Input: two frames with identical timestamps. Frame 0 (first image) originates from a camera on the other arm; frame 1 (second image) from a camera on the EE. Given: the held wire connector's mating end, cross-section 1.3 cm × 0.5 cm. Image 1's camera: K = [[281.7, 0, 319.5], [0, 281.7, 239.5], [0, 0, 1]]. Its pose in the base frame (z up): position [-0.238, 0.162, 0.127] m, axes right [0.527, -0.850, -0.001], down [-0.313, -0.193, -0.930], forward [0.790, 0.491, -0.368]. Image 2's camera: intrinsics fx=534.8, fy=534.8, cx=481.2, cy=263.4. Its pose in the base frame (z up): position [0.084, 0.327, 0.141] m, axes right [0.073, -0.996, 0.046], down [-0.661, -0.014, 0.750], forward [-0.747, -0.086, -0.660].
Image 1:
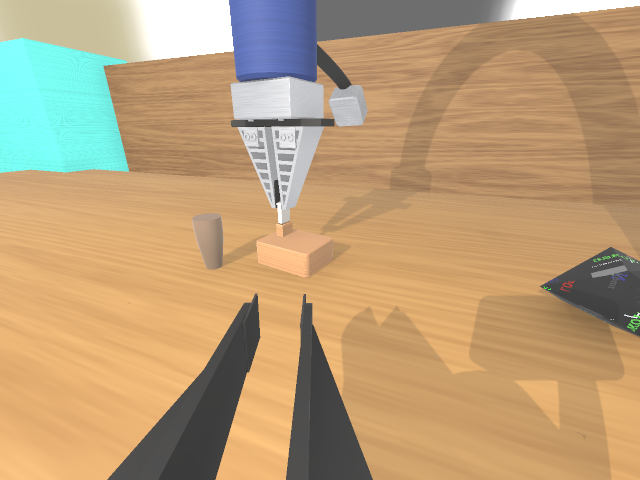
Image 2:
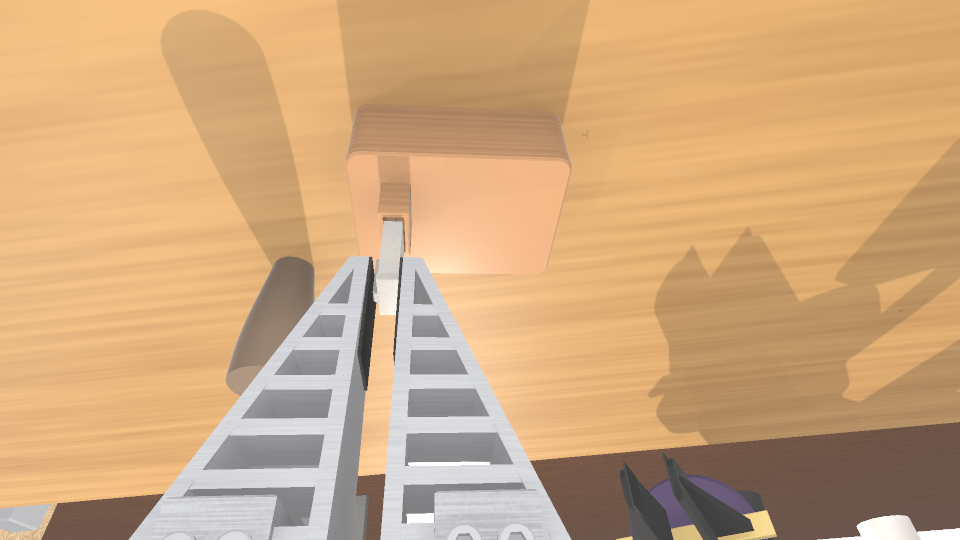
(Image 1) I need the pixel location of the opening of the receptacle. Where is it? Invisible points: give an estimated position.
[284, 222]
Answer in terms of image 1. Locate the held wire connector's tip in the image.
[284, 221]
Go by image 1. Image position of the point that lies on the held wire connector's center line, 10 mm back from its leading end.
[283, 212]
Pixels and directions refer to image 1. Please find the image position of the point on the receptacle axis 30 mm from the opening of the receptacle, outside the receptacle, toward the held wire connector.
[282, 193]
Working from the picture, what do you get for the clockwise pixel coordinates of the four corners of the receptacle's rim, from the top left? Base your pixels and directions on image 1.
[277, 223], [286, 220], [290, 221], [282, 224]
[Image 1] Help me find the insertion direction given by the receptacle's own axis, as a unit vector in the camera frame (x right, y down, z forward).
[0.00, 0.93, 0.37]
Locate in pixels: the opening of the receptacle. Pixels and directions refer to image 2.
[394, 235]
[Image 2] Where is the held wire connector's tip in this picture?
[394, 237]
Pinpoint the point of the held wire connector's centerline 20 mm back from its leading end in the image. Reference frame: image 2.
[389, 294]
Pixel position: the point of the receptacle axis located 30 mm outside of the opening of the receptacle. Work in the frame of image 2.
[386, 324]
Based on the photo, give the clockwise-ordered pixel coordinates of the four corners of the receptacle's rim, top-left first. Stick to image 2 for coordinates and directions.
[382, 217], [404, 217], [405, 252], [385, 252]
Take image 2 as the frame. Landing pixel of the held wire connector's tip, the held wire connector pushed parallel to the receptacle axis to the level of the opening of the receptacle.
[394, 235]
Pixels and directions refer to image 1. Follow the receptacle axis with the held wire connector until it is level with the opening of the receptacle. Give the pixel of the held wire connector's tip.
[284, 222]
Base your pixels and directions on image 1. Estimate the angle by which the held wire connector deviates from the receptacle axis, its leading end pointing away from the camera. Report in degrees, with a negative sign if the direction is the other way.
0
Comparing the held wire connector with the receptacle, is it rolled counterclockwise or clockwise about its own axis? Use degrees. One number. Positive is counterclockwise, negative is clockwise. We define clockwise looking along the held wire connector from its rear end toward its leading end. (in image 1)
0
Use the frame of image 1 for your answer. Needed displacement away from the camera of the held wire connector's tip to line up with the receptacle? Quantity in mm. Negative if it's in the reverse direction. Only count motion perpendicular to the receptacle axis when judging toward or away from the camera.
0.0
